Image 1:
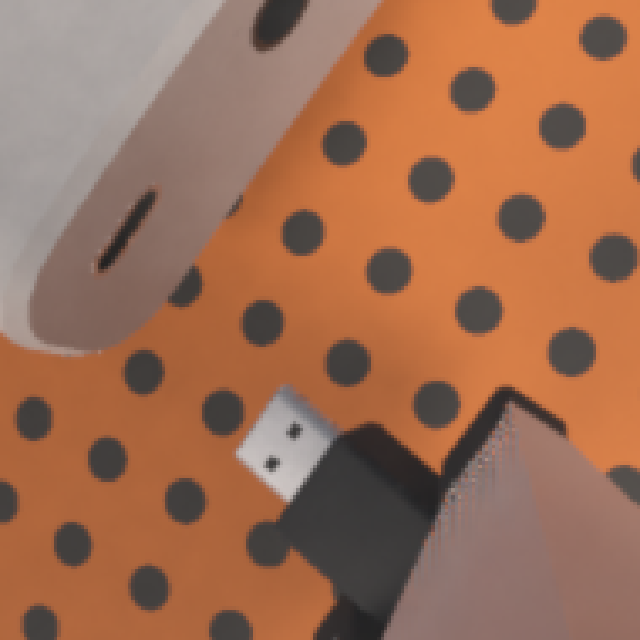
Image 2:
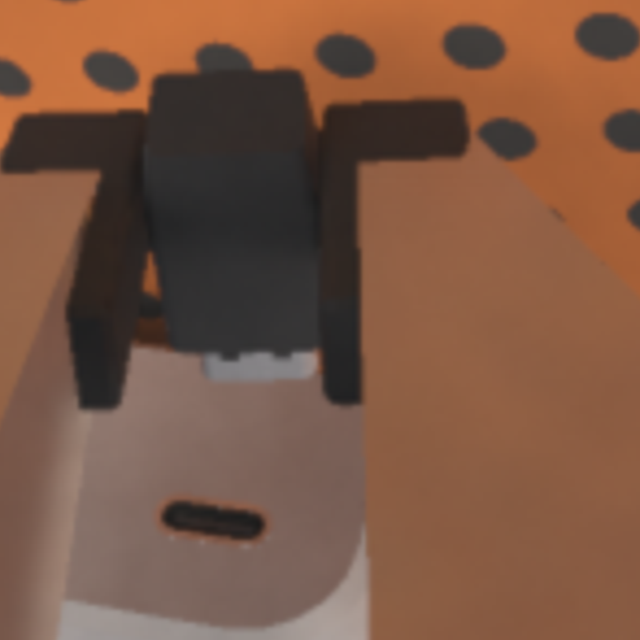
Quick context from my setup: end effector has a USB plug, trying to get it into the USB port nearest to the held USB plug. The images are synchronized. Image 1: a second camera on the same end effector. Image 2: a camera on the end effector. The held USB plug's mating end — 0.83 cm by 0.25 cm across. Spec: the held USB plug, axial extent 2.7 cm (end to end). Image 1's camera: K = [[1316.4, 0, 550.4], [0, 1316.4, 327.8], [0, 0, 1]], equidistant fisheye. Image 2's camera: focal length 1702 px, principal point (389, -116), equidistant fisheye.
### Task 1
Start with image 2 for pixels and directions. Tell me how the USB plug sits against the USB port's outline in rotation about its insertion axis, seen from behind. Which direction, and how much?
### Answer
Counterclockwise, 13 degrees
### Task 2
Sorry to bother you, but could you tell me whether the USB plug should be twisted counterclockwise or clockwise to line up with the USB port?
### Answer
Clockwise
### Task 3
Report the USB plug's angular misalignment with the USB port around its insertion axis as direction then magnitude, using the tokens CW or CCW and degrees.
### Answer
CCW 13
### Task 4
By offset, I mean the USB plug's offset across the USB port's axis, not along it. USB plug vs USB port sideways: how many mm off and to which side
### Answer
6.7 mm, right
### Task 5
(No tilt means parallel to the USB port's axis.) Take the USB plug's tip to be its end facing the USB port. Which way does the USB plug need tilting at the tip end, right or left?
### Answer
Right
